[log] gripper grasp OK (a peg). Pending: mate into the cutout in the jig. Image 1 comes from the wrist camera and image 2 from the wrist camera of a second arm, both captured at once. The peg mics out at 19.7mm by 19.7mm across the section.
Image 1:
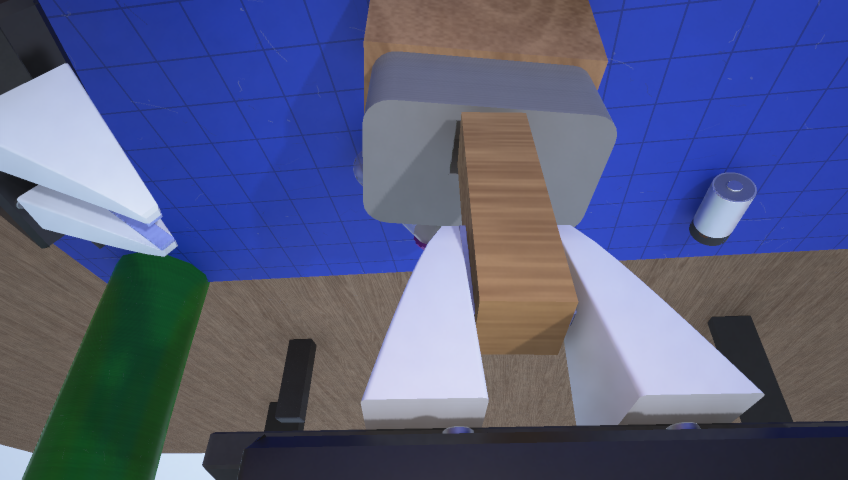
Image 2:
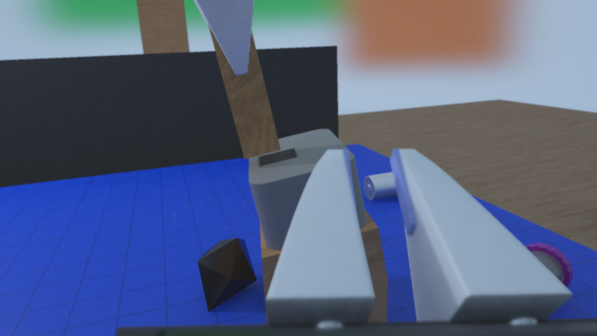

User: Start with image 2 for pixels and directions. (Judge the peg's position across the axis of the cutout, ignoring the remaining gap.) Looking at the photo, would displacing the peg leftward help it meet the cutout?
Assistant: No
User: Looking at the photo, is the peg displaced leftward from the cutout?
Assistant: Yes
